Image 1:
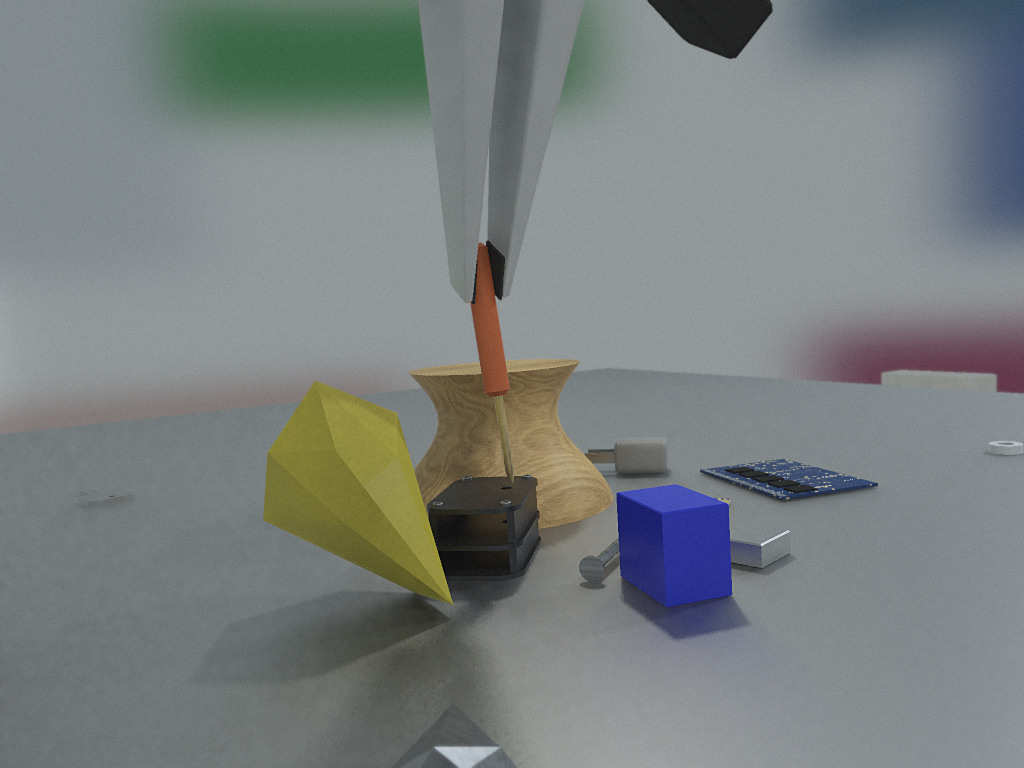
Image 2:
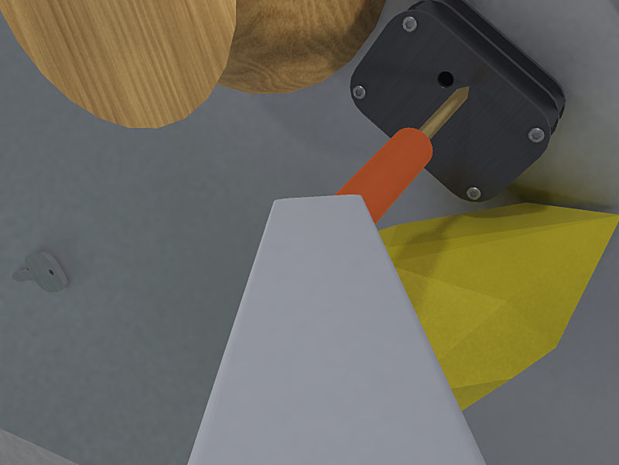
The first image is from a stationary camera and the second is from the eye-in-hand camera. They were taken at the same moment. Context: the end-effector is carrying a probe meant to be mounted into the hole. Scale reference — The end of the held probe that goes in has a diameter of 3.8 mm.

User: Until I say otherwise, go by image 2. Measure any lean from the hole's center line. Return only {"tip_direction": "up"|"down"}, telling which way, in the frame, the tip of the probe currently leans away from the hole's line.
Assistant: {"tip_direction": "up"}
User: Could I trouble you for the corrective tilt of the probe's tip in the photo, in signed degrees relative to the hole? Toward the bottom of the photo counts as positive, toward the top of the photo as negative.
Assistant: +4°
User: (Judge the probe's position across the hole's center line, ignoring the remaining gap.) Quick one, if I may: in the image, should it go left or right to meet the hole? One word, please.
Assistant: left
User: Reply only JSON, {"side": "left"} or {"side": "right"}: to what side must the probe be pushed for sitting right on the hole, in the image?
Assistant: {"side": "left"}
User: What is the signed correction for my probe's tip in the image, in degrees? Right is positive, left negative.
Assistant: -4°
